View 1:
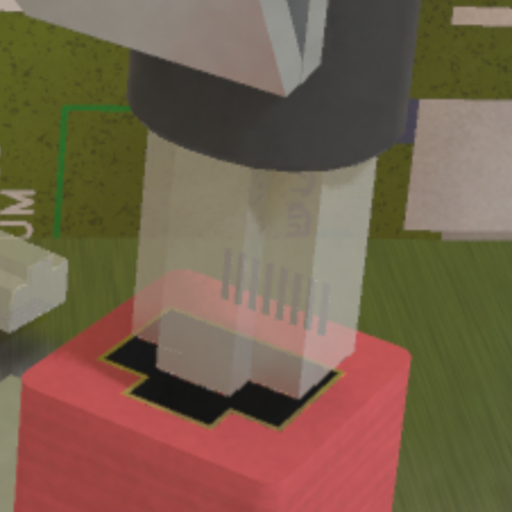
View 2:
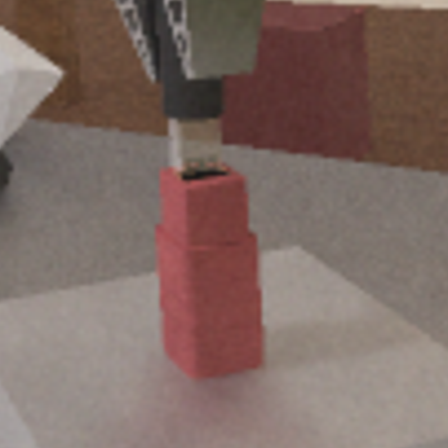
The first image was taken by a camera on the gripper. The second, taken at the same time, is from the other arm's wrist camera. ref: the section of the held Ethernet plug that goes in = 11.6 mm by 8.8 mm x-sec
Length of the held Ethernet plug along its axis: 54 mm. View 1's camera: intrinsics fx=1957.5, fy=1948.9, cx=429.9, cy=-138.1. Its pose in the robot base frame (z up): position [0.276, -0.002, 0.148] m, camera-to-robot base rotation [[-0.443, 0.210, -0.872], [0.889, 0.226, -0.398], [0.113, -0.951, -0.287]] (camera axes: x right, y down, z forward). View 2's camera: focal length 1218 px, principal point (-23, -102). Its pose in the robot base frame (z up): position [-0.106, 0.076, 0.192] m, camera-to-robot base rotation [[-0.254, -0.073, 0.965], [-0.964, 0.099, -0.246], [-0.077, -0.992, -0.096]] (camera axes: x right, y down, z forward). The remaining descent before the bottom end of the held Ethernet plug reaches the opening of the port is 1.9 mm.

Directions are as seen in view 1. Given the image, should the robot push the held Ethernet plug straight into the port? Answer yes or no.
No. Move the held Ethernet plug 1.1 mm to the left and 0.7 mm further from the camera. Then push it straight in.
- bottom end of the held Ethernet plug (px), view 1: (242, 346)
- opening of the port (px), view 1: (222, 366)
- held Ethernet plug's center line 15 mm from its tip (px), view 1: (265, 116)
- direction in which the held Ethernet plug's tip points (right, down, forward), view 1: [-0.11, 0.96, 0.27]
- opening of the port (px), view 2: (202, 174)
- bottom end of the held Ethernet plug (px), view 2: (196, 167)
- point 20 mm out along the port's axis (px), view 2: (197, 101)
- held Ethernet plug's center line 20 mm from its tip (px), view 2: (193, 94)
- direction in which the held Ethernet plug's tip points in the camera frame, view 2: [0.07, 0.99, 0.11]
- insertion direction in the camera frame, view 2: [0.08, 0.99, 0.10]
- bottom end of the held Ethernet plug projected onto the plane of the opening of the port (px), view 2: (197, 174)
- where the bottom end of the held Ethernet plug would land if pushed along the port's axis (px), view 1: (240, 374)
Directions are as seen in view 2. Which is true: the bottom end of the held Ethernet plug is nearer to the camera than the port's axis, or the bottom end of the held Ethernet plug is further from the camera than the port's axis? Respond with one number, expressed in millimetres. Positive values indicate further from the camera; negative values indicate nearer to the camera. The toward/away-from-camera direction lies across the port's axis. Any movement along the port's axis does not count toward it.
-0.5
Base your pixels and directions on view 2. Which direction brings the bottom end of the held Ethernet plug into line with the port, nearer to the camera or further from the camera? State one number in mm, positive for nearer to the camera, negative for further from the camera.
-0.5
